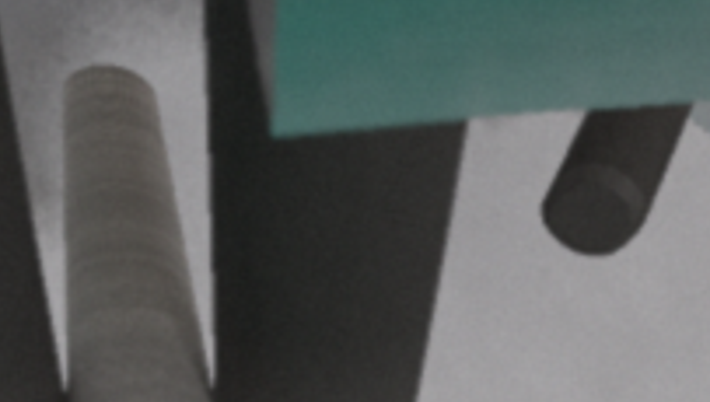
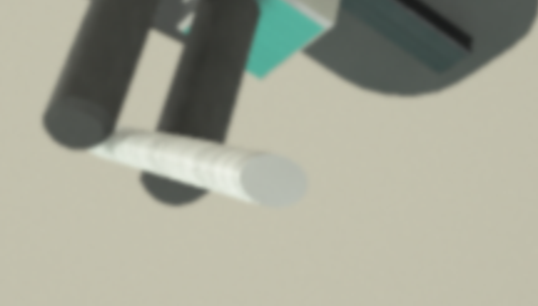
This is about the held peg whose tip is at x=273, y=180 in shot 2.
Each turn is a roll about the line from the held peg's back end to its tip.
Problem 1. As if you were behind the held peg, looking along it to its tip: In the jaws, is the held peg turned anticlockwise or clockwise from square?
clockwise
